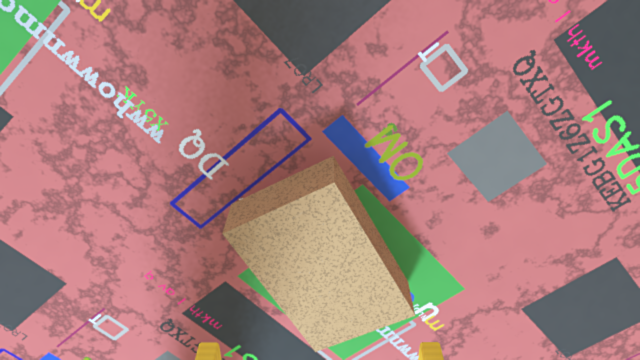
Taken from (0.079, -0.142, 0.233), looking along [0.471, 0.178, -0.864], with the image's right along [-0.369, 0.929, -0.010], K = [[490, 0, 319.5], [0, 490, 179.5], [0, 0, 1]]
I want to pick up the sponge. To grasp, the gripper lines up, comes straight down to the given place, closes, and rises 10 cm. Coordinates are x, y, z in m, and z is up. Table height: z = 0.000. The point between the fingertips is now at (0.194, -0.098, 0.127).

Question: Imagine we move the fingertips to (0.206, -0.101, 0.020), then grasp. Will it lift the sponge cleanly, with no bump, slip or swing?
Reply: No.

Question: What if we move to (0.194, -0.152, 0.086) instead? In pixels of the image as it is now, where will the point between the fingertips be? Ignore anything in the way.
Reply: (183, 220)
